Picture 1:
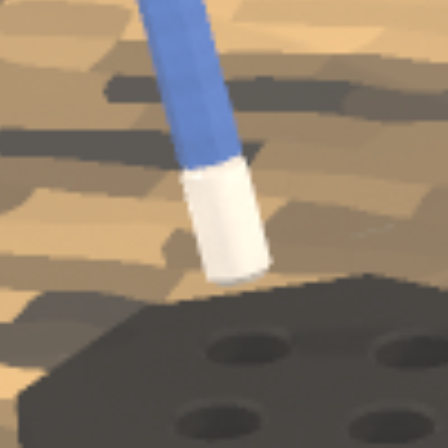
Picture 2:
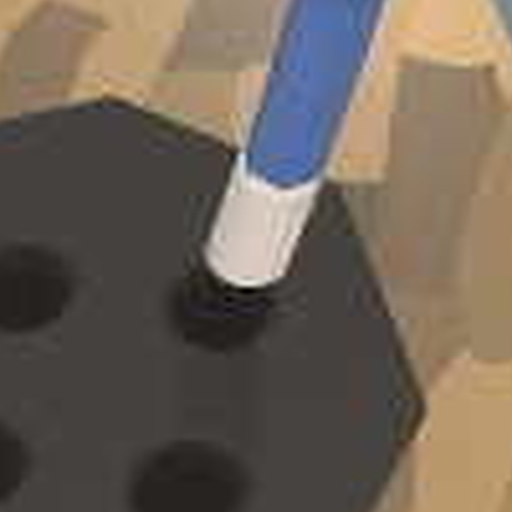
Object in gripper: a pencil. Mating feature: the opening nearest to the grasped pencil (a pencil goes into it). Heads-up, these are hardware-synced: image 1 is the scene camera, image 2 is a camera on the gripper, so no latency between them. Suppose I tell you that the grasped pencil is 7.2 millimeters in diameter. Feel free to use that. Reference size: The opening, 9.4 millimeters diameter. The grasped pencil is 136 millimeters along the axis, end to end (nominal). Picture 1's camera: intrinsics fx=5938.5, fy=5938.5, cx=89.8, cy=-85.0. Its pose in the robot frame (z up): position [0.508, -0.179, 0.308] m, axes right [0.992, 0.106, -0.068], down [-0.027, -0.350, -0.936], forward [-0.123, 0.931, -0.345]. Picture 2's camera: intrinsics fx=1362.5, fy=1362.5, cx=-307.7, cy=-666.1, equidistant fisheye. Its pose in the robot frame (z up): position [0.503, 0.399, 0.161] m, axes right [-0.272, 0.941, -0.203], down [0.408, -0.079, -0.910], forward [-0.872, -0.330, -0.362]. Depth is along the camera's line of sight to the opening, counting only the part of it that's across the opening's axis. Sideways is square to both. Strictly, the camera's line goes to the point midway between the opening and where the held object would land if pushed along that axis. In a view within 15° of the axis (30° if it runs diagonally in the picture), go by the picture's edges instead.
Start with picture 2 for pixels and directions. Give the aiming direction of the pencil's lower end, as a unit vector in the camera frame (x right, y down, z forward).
[0.00, 0.97, 0.23]

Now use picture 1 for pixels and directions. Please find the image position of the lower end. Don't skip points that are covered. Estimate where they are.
[241, 278]

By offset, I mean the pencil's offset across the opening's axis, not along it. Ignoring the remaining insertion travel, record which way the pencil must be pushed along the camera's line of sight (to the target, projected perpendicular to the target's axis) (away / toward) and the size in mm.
Toward, 1.5 mm

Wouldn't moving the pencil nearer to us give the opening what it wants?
Yes

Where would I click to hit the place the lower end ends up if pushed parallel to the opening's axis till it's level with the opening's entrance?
[245, 339]

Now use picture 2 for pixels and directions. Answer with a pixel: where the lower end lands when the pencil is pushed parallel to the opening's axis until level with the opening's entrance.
[237, 297]

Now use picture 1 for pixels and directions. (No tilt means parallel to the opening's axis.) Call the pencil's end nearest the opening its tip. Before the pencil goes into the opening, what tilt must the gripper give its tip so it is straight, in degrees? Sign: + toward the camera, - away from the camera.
-10°

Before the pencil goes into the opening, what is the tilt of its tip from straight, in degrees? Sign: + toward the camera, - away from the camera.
+10°

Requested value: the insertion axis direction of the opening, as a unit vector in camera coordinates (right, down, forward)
[0.07, 0.94, 0.34]

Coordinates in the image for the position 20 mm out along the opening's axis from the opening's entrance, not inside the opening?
[237, 175]

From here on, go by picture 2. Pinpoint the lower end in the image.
[244, 262]

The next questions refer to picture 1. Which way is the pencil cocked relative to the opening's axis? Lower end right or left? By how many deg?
right, 10°

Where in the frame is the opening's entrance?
[247, 345]

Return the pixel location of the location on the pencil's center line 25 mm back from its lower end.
[185, 59]

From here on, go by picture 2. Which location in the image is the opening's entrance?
[221, 302]

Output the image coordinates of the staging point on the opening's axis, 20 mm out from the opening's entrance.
[239, 195]

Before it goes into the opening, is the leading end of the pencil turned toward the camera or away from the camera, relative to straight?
toward
